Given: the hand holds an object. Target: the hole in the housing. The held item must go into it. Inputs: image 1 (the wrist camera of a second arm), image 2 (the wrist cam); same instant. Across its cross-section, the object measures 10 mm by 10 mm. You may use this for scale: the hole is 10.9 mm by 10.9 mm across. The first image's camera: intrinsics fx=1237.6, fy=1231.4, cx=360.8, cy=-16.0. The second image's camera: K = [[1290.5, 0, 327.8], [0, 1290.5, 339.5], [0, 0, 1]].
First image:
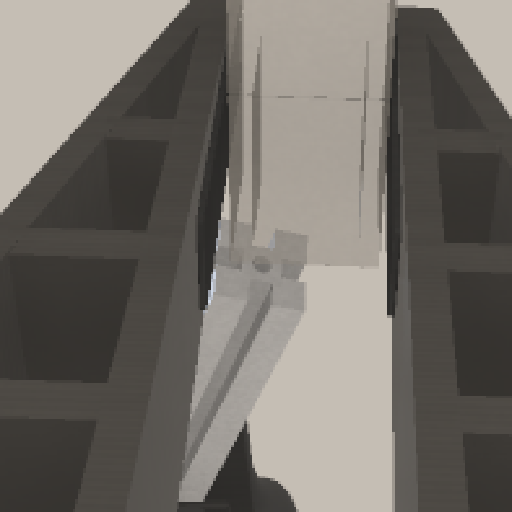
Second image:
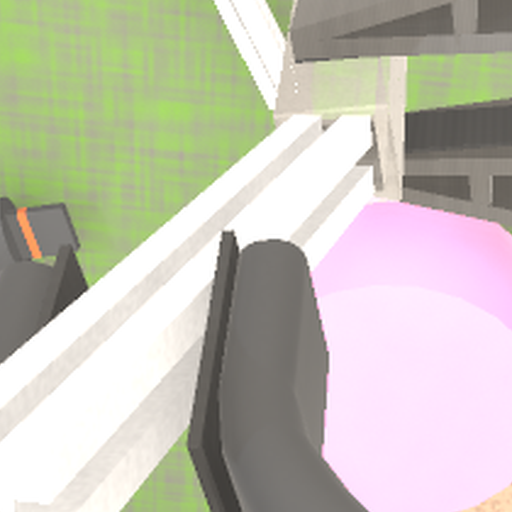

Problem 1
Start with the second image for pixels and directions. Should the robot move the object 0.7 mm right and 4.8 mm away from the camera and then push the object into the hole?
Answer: No. Tilt the object's tail end 14 deg right and 14 deg away from the camera, pivoting on its tip. Roll it 3 deg counterclockwise, as seen from its tail end. Then make that move, and slide it straight in.

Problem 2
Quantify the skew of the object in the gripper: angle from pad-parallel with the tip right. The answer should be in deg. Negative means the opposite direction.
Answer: 10
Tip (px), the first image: (262, 264)
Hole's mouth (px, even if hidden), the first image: (307, 218)
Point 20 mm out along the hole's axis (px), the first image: (304, 352)
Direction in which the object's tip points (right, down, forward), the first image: [0.32, -0.71, -0.62]
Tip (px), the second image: (333, 154)
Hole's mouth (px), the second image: (338, 160)
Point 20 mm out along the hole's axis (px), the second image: (329, 250)
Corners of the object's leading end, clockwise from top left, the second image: (293, 114), (370, 116), (374, 193), (298, 191)
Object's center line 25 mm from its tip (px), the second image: (270, 220)
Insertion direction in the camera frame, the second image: [0.06, -0.65, 0.76]
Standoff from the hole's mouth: 6.3 mm
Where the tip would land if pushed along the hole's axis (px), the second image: (336, 128)
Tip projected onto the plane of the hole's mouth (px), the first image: (262, 219)
